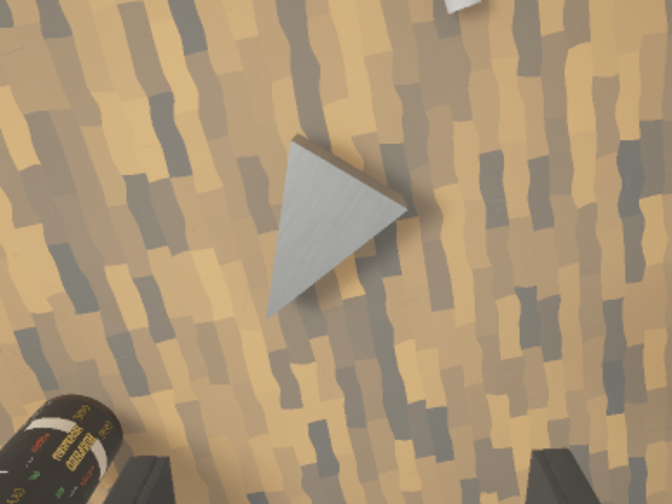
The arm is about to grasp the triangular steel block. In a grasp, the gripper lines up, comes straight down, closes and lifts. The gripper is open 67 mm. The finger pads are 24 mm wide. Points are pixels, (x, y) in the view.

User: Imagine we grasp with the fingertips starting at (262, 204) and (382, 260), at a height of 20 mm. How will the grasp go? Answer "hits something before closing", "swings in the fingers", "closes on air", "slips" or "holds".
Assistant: holds
